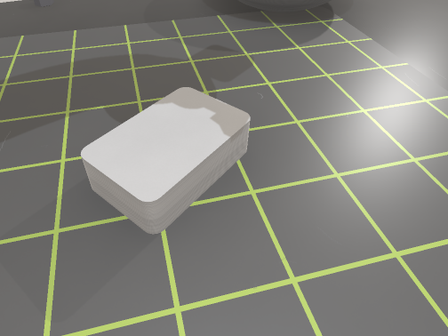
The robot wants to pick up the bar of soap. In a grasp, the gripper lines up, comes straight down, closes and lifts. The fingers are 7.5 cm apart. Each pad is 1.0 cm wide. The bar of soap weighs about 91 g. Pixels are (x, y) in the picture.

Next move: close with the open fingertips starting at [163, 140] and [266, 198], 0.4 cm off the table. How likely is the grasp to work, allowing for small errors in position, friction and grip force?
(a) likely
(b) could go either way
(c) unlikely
c
